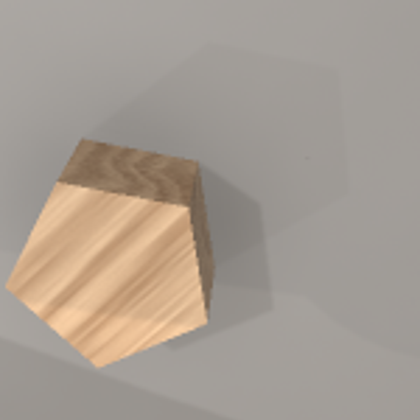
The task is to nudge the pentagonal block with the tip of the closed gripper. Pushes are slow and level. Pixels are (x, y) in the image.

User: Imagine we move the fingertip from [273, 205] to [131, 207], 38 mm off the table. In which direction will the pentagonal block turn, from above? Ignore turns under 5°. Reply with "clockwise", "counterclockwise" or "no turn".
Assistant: counterclockwise
